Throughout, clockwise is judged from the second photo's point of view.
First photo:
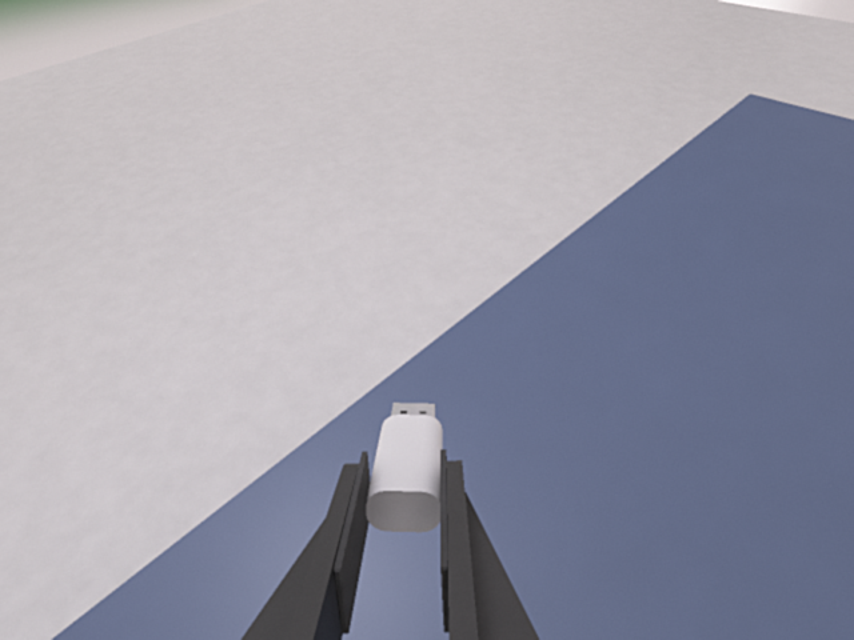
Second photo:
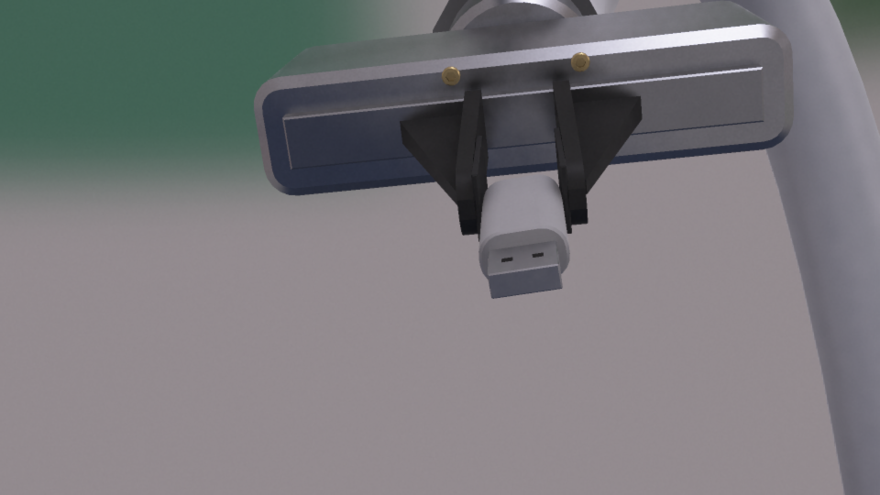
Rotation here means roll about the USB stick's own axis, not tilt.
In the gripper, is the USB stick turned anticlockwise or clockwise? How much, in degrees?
Anticlockwise, 4 degrees
